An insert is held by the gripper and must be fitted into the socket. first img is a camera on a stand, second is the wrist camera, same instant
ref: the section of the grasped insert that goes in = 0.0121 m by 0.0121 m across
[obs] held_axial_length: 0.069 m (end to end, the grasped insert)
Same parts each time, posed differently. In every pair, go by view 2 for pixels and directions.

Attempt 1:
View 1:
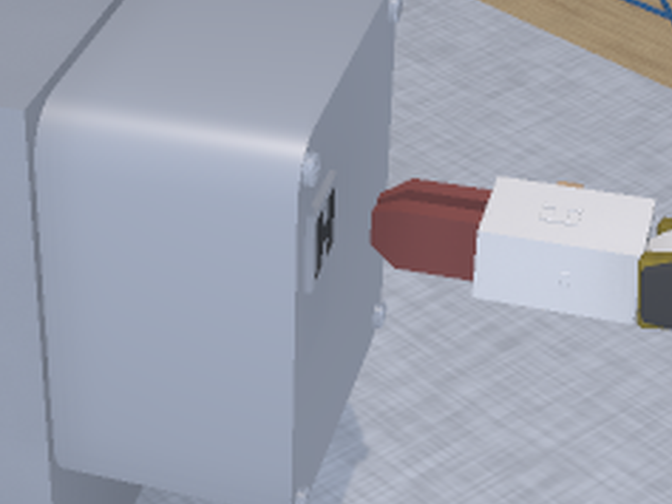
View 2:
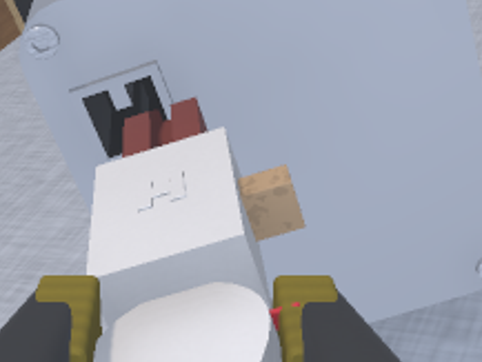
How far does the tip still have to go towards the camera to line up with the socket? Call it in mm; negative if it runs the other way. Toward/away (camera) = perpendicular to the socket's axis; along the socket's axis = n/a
-2.2
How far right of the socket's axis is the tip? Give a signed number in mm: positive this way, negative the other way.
7.2
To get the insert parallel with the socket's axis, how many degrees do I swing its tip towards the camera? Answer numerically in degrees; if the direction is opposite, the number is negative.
0
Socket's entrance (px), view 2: [128, 118]
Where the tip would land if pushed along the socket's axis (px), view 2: [169, 106]

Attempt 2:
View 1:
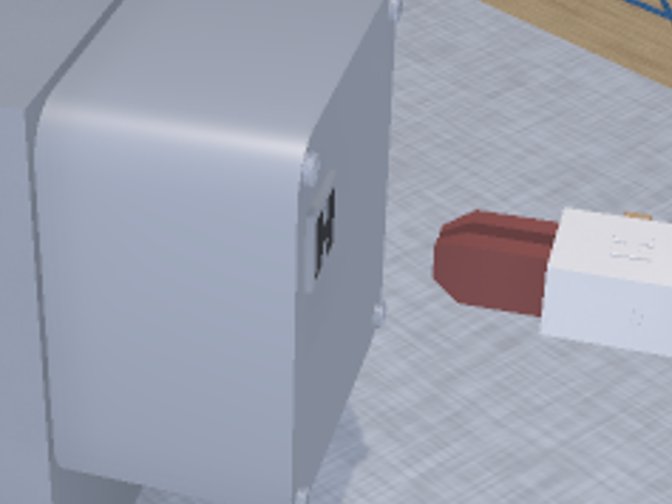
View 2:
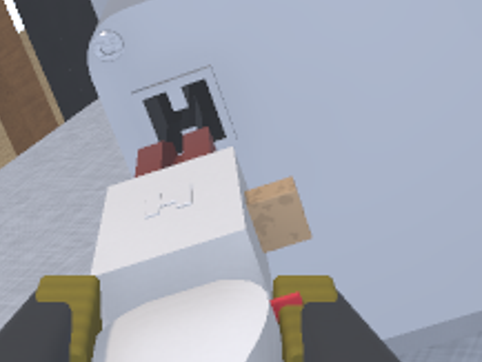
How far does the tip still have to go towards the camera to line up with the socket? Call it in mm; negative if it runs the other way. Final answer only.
0.3
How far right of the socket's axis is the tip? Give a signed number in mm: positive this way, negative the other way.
0.1
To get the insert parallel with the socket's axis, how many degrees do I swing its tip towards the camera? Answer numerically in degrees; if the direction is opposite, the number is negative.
0
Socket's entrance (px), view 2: [184, 119]
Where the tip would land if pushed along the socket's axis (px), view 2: [185, 120]

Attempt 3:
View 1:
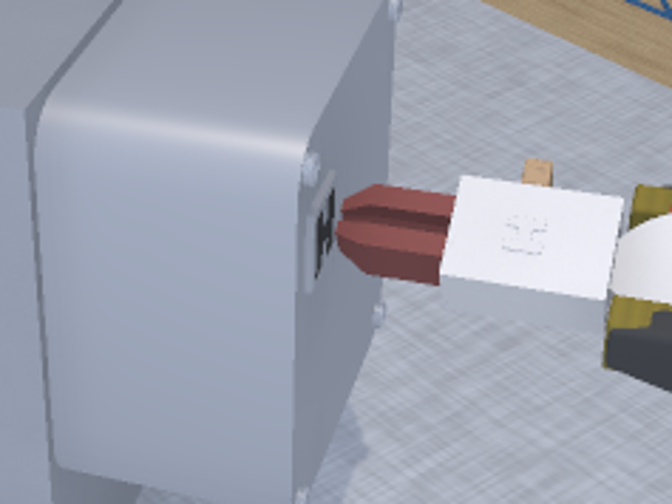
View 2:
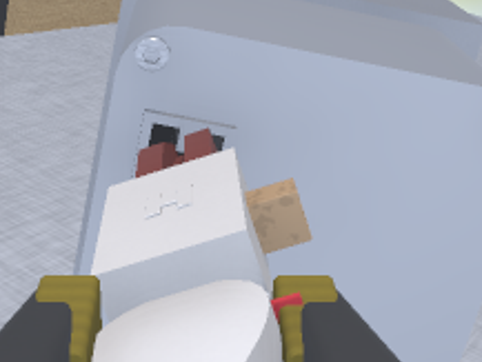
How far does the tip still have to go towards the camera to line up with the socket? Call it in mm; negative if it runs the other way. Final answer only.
-1.8
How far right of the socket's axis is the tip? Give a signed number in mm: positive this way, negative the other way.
0.7
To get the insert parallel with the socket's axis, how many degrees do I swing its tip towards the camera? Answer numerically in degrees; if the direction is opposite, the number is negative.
0
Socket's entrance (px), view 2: [181, 163]
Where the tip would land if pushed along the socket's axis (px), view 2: [185, 153]

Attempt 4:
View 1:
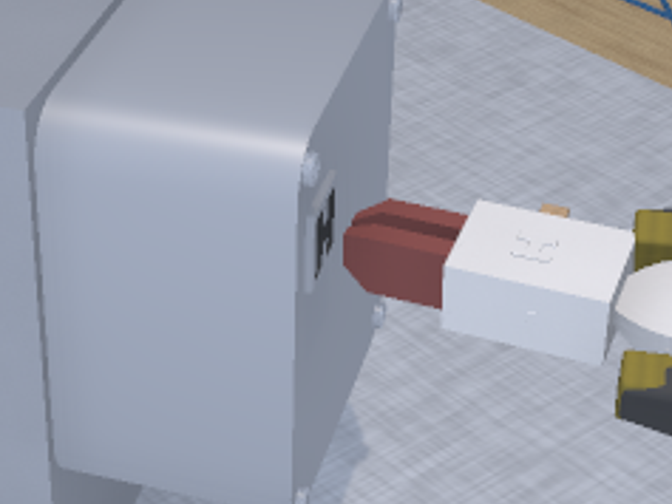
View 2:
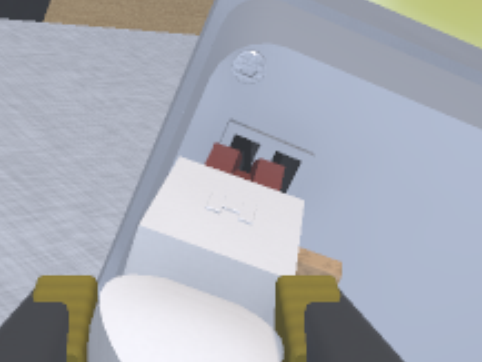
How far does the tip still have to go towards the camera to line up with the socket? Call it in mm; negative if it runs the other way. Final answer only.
-2.2
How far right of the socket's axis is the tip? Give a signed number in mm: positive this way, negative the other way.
-2.1
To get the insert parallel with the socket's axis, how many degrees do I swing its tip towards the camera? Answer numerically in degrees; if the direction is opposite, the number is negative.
2
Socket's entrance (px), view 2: [253, 178]
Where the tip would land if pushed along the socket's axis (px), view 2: [242, 166]
